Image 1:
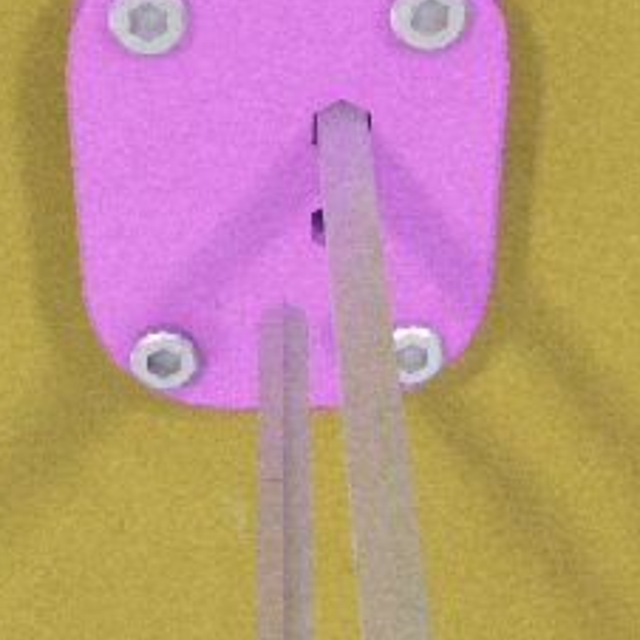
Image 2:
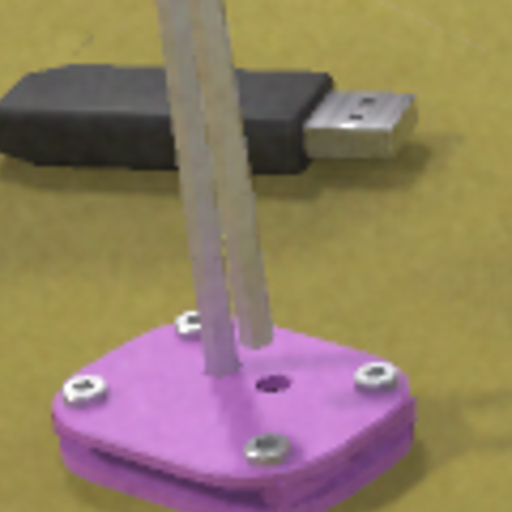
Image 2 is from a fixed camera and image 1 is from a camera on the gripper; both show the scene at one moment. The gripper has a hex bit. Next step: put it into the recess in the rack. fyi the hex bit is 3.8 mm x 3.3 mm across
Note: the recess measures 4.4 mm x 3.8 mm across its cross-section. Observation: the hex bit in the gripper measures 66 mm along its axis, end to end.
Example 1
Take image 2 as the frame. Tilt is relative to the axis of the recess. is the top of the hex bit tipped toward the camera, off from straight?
yes
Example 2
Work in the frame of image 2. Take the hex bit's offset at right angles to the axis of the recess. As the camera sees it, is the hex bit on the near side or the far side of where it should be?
the near side
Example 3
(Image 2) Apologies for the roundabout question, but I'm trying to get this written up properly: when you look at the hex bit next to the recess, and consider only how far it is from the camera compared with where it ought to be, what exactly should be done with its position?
Move it farther from the camera
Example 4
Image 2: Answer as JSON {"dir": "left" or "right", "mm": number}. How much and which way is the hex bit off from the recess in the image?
{"dir": "left", "mm": 1.2}
